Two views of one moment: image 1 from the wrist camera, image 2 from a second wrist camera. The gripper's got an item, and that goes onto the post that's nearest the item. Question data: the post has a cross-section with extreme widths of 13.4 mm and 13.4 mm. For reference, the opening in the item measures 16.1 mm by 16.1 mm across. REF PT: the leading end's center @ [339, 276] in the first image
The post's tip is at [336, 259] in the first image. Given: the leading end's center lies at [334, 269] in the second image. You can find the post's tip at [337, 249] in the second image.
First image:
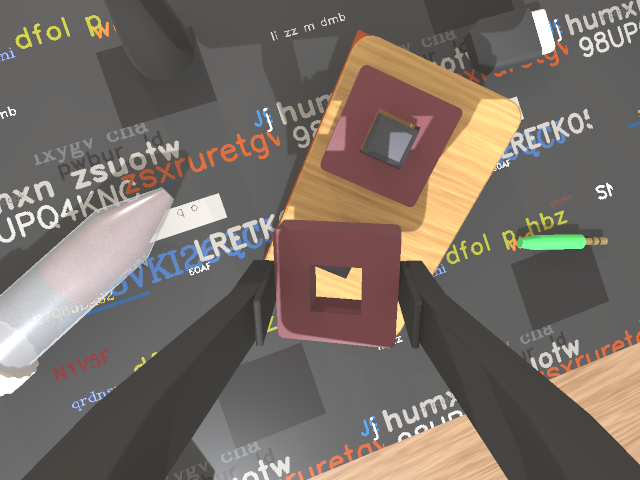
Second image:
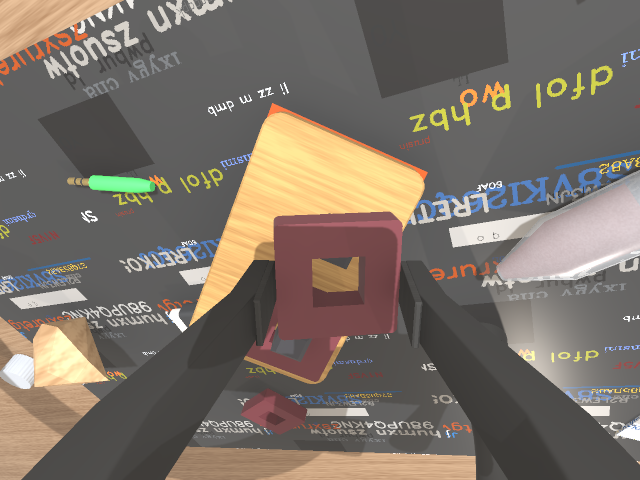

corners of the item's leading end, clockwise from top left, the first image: [281, 218], [401, 224], [395, 331], [286, 321]
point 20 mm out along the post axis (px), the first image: [336, 283]
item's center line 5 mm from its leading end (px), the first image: [337, 283]
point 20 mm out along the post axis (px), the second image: [337, 272]
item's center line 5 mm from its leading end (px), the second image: [336, 275]
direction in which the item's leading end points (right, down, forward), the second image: [-0.11, -0.32, 0.94]
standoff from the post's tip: 16.4 mm
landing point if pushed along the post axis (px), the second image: [334, 251]
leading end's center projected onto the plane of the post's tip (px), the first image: [339, 257]
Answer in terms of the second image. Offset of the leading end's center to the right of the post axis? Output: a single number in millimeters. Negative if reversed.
-0.9
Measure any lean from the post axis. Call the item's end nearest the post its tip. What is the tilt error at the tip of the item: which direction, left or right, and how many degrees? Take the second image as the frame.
Left, 8°
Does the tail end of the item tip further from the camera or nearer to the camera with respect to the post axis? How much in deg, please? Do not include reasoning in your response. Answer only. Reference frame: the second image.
1° nearer
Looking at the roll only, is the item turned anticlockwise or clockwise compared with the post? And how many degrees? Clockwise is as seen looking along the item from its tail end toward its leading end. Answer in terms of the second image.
24° anticlockwise
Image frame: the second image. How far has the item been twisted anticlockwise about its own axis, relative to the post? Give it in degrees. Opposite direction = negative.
+24
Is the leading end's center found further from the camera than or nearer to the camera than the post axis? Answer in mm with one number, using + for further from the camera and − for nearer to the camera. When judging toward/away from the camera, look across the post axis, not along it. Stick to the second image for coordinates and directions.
+0.7
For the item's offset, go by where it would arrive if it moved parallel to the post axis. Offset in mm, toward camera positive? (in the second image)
-0.7 mm
